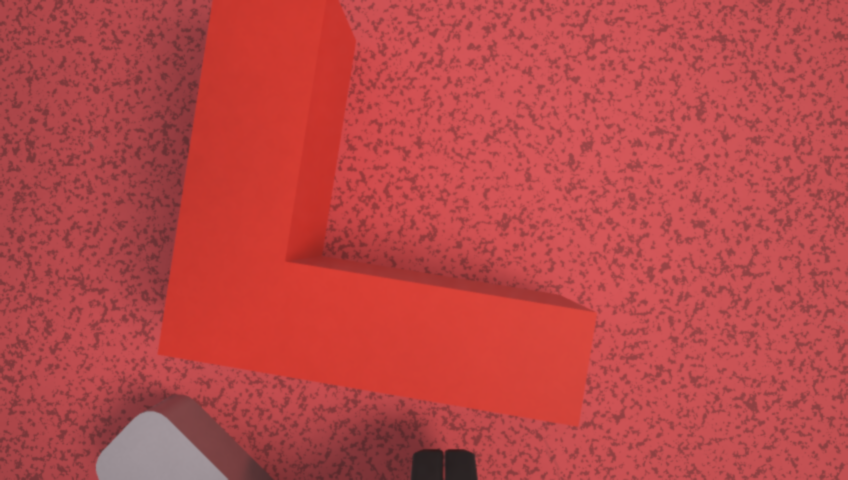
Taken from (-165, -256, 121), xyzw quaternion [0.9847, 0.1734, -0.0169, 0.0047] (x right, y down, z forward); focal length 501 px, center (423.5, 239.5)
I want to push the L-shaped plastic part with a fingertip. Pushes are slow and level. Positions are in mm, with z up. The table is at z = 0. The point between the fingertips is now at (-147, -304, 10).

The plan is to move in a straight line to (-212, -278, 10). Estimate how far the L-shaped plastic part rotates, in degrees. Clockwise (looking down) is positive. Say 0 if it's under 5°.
15

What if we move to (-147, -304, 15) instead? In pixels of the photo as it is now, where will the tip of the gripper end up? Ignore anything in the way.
(444, 477)
